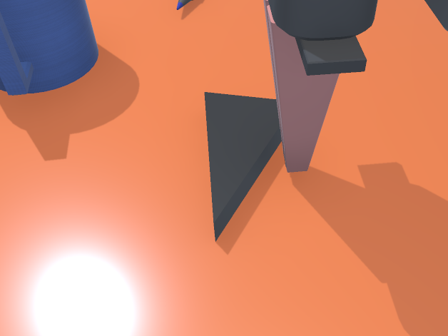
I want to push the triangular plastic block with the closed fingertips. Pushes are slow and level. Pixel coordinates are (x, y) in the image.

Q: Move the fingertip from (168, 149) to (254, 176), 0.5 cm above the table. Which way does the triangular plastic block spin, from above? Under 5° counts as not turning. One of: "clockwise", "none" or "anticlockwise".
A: anticlockwise
